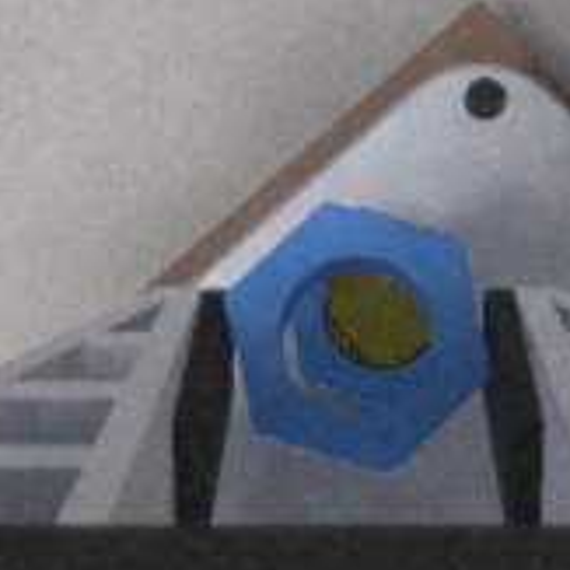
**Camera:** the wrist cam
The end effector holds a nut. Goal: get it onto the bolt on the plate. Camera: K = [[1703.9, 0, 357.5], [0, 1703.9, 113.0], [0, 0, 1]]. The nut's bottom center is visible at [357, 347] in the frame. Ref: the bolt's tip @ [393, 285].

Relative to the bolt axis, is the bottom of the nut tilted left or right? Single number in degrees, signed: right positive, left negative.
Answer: 1
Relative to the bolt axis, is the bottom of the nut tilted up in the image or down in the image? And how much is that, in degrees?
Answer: 3° down
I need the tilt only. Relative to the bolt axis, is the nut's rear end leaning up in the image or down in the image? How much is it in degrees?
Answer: 3° up
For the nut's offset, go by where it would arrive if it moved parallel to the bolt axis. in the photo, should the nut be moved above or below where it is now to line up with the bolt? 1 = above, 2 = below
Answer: 1
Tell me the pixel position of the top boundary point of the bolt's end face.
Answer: [392, 220]
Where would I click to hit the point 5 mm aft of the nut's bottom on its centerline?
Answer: [357, 340]
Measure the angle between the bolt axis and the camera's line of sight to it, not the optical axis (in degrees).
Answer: 5
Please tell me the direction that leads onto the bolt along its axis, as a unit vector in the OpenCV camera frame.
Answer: [-0.02, 0.18, 0.98]
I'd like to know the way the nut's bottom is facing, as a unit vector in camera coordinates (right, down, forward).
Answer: [0.00, 0.23, 0.97]
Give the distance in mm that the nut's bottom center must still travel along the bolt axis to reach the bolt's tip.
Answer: Hard to tell from nearly end-on: about 0 to 11 mm. A side view would help.
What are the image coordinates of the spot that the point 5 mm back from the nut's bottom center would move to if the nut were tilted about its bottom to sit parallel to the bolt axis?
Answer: [358, 343]
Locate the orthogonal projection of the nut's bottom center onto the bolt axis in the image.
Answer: [395, 280]
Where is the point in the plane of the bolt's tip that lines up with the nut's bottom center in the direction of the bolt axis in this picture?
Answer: [356, 349]
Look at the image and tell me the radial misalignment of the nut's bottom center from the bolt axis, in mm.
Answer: 5.4
